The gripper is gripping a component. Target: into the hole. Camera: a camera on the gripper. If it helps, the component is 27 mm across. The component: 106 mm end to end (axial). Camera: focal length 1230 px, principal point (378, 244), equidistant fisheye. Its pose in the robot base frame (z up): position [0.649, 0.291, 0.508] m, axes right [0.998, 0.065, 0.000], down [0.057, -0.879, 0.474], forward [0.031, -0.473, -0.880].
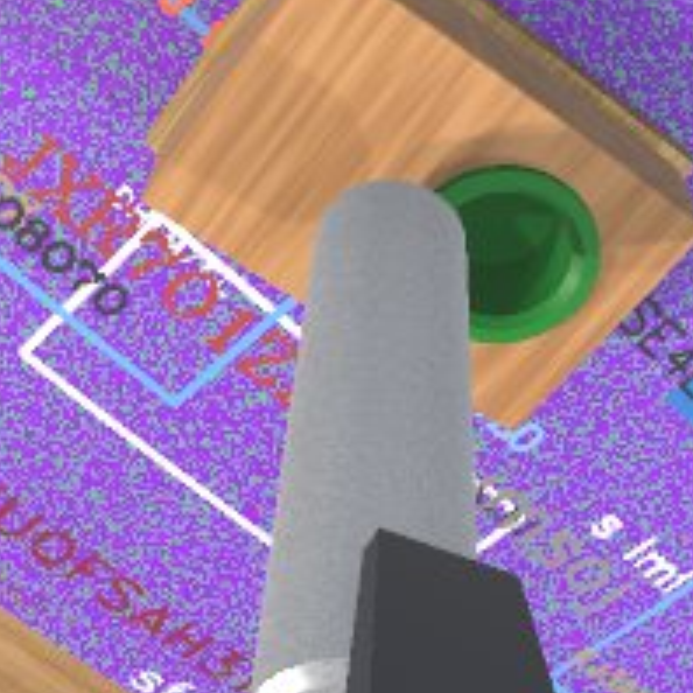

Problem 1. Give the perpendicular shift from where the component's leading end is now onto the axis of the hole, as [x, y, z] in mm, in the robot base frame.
[21.9, -7.7, 0.0]
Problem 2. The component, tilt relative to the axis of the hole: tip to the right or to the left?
right
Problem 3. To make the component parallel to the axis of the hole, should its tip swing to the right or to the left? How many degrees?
left, 3 degrees
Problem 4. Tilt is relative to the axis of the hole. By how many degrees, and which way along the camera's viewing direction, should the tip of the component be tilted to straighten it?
4° away from the camera
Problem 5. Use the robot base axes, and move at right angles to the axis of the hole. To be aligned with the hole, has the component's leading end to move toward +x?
yes
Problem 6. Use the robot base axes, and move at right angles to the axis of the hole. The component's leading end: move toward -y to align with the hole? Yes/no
yes
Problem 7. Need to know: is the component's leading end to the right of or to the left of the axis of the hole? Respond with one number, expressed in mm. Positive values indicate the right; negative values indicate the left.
-20.1
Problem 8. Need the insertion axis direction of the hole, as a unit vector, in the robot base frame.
[0.00, 0.00, -1.00]
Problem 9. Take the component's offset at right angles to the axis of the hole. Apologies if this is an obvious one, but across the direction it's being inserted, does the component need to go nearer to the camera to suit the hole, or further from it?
further
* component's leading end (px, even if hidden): (390, 239)
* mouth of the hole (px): (502, 260)
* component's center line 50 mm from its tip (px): (380, 423)
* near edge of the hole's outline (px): (497, 196)
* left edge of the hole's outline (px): (431, 268)
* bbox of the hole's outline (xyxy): [430, 196, 573, 321]
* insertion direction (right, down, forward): [0.00, -0.47, 0.88]
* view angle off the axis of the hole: 30 degrees
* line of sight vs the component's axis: 33 degrees
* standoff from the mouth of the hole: 8.3 mm
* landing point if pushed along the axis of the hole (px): (390, 218)
